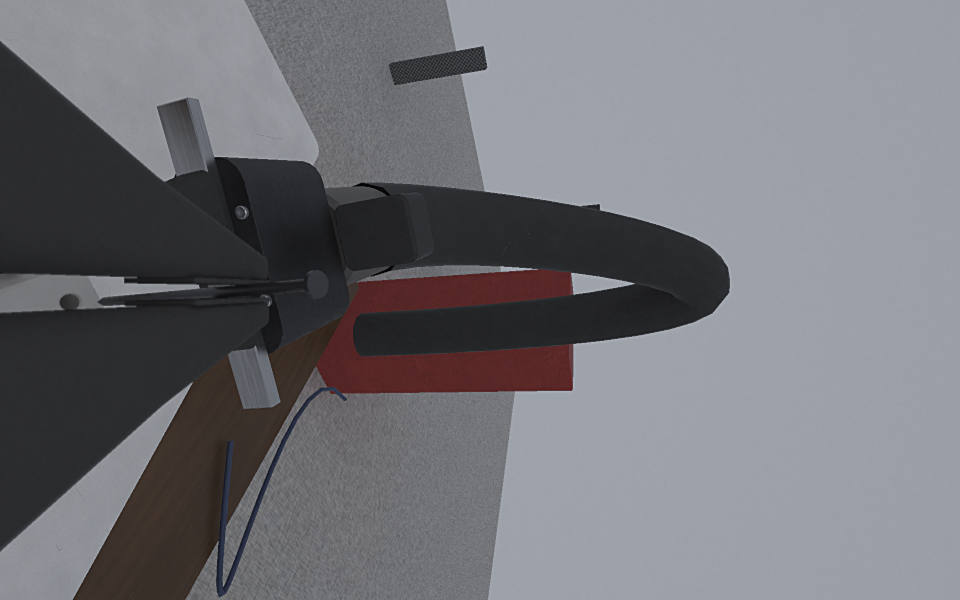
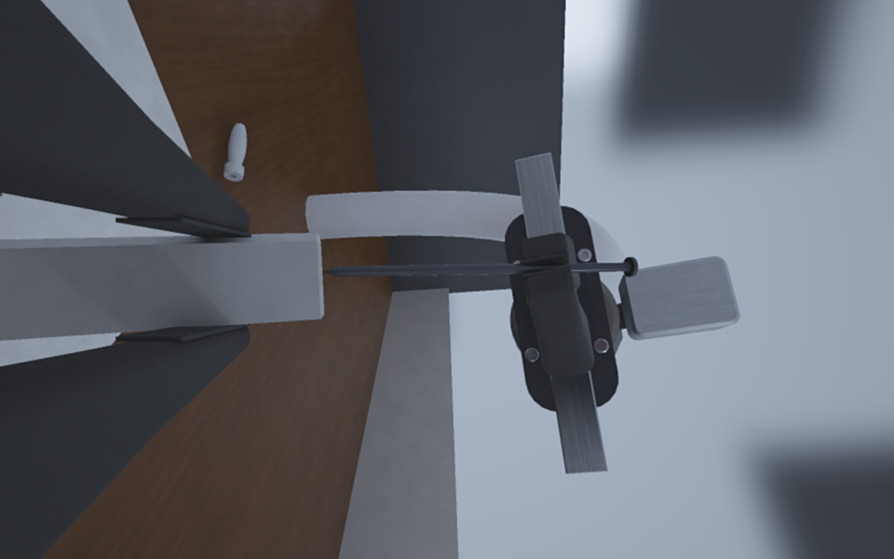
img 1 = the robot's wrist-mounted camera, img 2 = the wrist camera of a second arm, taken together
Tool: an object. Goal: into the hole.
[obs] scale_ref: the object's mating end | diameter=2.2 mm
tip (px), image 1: [98, 302]
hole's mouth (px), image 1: [70, 302]
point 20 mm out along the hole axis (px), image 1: [113, 302]
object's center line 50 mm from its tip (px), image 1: [232, 291]
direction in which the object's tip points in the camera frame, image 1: [-0.88, 0.04, 0.47]
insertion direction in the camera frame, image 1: [-0.87, 0.01, 0.50]
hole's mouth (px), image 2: [322, 278]
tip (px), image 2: [323, 271]
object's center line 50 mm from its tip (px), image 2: [545, 268]
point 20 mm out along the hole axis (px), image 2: [411, 274]
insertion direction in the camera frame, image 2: [-0.96, 0.05, -0.26]
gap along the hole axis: 0 mm
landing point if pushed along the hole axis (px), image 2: [322, 271]
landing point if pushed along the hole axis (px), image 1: [97, 302]

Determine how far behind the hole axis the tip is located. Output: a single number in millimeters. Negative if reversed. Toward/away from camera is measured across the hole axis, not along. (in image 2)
-5

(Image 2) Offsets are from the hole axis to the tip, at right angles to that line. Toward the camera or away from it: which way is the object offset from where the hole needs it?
Toward

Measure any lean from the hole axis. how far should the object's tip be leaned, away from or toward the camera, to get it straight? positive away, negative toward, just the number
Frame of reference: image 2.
-2°

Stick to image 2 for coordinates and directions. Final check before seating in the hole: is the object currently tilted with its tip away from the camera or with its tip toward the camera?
It is tilted with its tip 2° away from the camera.

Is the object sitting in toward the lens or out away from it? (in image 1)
out

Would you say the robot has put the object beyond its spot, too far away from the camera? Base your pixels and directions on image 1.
Yes
